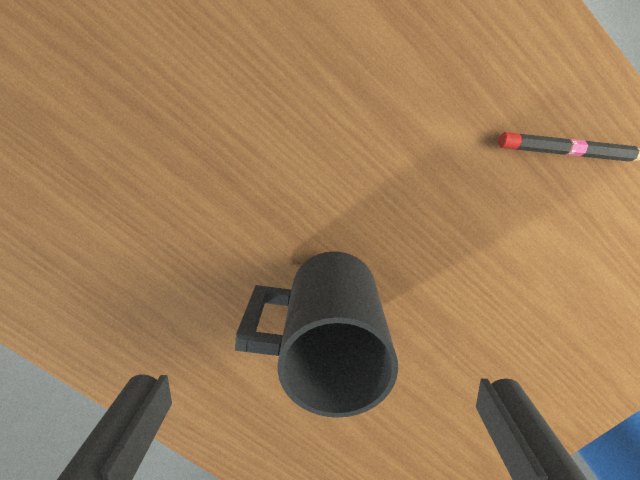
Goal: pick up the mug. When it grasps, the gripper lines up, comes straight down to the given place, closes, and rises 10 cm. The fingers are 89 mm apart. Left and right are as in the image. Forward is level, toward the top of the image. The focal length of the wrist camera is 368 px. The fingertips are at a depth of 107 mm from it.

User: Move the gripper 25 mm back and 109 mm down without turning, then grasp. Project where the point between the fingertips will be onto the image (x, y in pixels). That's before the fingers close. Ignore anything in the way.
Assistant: [324, 293]

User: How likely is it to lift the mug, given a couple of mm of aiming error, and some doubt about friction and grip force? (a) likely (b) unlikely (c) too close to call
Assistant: b
